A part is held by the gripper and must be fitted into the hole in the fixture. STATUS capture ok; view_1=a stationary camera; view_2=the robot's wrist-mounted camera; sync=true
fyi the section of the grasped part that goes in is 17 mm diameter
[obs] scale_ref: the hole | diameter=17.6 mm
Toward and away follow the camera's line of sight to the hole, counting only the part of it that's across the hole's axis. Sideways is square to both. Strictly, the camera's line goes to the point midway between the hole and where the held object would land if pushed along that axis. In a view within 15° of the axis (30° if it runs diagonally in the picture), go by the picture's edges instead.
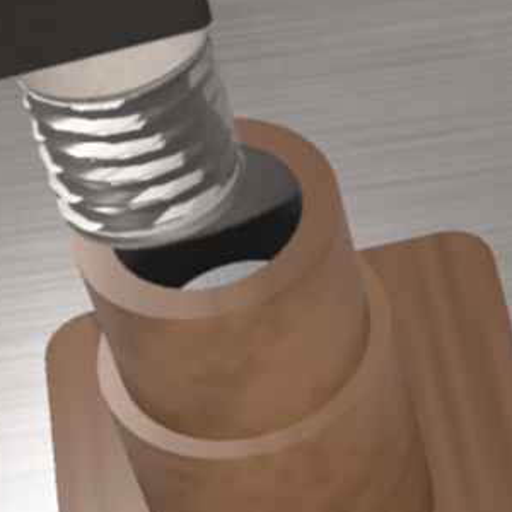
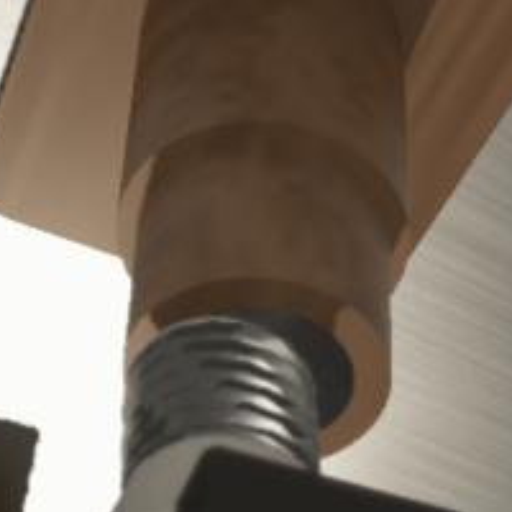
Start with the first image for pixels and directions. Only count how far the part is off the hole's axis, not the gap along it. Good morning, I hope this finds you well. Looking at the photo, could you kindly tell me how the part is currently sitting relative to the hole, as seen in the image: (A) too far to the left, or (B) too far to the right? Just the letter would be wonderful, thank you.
A
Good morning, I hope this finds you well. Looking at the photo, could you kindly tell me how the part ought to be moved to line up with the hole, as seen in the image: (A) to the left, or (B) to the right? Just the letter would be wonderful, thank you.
B
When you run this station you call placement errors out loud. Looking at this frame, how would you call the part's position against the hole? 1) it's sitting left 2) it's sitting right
1
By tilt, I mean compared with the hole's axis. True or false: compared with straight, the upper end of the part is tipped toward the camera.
False
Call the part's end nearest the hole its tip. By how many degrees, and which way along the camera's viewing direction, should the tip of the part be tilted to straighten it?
10° away from the camera
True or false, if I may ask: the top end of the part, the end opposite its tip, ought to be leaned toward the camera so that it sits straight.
True
